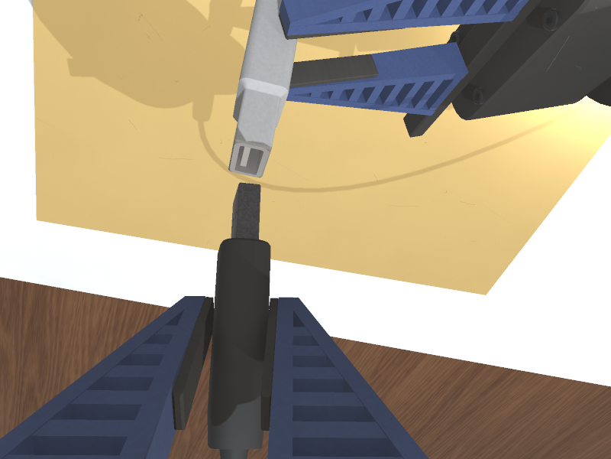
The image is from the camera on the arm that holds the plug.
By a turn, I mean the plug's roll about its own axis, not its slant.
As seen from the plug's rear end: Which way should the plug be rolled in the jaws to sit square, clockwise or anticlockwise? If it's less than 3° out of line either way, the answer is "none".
anticlockwise
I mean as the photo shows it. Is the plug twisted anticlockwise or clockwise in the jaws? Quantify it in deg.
clockwise, 11.7°
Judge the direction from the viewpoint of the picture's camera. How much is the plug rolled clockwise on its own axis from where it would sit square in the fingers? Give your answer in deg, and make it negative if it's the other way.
11.7
